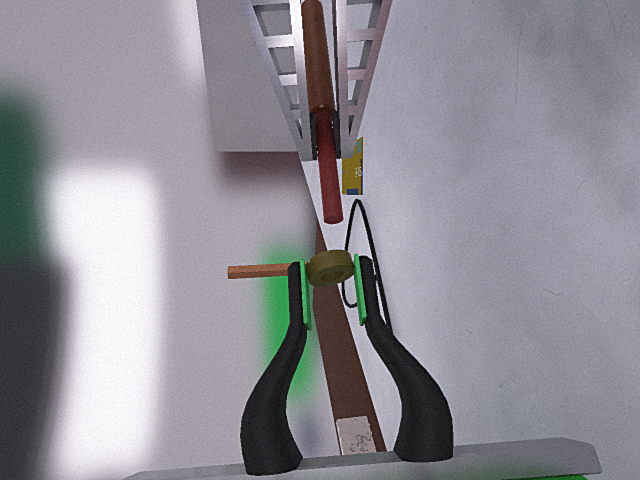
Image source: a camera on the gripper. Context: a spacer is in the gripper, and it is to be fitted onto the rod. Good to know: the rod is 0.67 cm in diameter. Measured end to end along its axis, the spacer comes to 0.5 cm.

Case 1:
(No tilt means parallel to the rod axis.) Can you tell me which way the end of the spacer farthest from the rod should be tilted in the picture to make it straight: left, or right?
Left
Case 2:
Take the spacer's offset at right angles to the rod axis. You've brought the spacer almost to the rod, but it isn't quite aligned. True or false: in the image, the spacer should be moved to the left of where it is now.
False
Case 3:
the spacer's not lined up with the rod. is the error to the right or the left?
to the left
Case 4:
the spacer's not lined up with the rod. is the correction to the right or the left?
to the right
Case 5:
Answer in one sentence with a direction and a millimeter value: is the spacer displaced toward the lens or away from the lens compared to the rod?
It is displaced 1 mm toward the lens.
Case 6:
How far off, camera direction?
1 mm too close to the camera.
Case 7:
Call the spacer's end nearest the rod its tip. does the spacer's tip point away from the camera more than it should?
yes
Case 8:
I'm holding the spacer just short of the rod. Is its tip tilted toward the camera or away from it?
Away from the camera.
